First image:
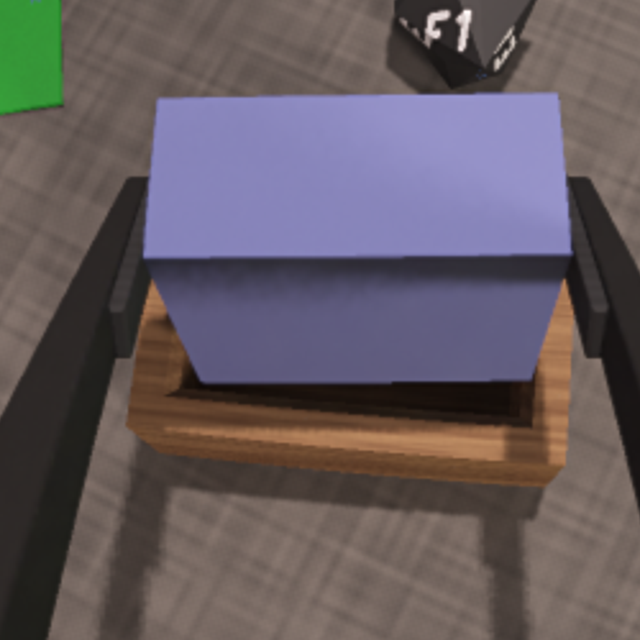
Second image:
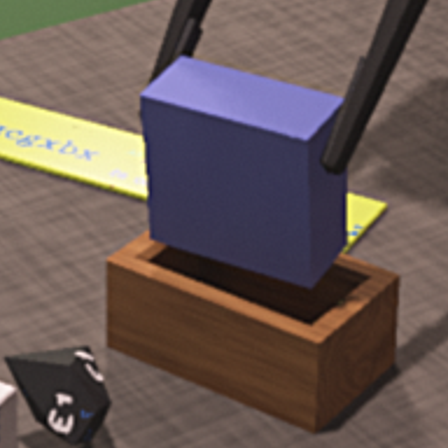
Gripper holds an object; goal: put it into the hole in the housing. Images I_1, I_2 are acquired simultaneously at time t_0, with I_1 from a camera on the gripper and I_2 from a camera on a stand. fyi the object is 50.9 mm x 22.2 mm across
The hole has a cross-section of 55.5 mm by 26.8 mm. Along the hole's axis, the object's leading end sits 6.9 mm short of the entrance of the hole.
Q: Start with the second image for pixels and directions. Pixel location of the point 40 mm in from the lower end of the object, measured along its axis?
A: [243, 121]
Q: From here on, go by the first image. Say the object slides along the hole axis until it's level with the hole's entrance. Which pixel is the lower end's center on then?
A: [367, 326]
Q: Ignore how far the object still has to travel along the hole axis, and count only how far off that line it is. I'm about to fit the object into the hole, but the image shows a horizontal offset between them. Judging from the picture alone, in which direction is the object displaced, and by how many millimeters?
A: Right, 2 mm.
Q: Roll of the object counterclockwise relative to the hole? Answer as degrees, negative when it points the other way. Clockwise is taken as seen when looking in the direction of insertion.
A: +5.4
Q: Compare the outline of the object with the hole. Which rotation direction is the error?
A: Counterclockwise
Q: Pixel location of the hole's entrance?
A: [355, 321]
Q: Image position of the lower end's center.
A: [365, 315]
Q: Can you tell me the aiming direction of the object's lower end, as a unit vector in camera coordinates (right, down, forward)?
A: [0.03, 0.46, 0.89]
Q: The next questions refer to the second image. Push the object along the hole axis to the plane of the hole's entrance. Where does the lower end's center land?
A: [248, 263]
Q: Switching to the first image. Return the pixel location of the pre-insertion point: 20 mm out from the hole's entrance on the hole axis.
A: [349, 286]
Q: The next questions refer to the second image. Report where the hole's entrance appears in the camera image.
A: [252, 267]
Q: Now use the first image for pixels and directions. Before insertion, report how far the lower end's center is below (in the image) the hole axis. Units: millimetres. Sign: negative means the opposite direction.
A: +1
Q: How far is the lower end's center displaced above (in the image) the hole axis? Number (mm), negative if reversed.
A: -1
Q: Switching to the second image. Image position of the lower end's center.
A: [248, 242]
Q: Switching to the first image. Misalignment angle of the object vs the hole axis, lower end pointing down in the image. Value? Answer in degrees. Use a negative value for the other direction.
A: +6.0
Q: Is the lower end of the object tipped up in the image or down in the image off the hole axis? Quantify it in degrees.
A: down, 6.0 degrees
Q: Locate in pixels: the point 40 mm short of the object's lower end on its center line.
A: [358, 202]
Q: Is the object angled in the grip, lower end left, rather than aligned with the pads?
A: no
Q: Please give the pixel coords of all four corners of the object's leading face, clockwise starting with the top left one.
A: [208, 251], [523, 249], [530, 380], [201, 382]
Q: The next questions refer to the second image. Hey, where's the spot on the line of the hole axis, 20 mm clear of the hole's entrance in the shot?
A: [254, 204]
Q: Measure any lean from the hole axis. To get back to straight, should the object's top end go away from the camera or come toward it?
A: Away
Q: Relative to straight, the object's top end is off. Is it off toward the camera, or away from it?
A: toward
